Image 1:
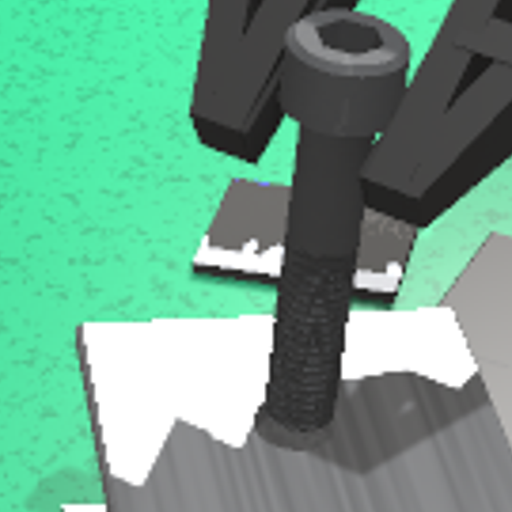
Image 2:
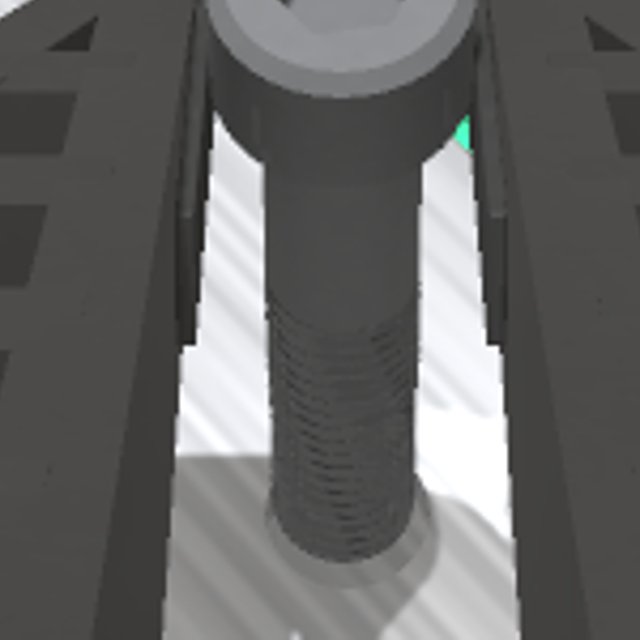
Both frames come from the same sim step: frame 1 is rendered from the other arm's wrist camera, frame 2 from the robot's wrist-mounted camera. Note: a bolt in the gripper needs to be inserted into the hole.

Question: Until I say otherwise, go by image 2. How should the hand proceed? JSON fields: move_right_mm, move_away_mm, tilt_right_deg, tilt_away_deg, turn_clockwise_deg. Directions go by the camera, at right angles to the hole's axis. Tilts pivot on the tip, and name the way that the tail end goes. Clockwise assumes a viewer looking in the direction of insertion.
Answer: {"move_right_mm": 0.2, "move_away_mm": 0.2, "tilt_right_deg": 0, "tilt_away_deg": 0, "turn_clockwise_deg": 0}

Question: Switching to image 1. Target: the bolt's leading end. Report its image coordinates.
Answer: (299, 409)

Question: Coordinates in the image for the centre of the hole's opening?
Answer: (294, 423)

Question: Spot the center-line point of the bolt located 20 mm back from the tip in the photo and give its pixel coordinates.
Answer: (327, 204)

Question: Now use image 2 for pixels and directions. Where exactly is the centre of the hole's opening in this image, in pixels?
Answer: (347, 512)

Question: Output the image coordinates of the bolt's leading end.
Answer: (343, 500)

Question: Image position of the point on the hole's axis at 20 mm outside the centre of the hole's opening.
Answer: (347, 238)

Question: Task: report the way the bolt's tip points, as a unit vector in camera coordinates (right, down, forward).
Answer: [0.00, 0.72, 0.70]

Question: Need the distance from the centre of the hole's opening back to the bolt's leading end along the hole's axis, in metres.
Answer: 0.0013

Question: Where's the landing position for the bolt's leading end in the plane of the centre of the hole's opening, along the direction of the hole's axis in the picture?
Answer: (343, 516)

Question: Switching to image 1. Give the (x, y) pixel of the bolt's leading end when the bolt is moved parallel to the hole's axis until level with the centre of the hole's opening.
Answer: (297, 422)
